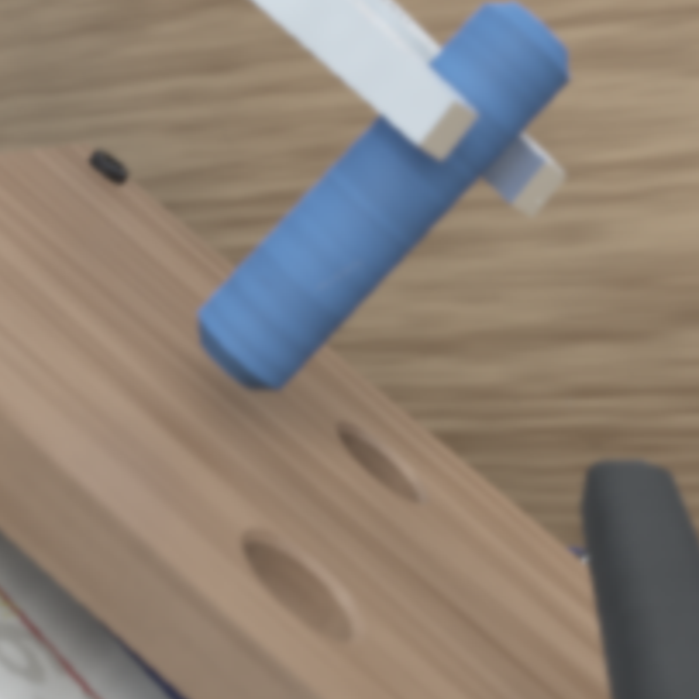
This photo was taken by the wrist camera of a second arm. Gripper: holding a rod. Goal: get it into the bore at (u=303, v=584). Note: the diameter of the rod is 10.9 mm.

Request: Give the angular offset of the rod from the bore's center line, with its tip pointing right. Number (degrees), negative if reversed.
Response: -4
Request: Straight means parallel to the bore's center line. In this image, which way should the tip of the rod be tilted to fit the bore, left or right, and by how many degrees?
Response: Right, 4 degrees
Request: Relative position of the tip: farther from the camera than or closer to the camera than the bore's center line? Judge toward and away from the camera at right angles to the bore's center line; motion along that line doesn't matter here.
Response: farther
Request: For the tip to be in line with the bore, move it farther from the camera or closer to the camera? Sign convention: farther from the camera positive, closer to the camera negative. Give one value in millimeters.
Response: -16.7
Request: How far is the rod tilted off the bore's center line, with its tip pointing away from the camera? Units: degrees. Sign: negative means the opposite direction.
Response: -7
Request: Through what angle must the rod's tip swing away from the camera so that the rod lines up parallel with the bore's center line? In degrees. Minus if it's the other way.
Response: 7
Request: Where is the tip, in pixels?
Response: (226, 364)
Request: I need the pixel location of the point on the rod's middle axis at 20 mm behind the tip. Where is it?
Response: (369, 211)
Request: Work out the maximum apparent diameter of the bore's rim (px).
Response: 141
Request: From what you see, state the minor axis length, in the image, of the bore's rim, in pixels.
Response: 49
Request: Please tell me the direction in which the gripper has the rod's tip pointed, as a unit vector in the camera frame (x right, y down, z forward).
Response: [-0.68, 0.73, 0.04]
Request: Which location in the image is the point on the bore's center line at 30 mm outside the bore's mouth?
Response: (529, 314)
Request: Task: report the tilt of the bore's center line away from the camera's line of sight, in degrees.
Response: 70
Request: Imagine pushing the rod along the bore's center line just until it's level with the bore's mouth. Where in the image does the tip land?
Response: (192, 406)
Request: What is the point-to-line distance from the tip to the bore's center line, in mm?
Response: 24.3
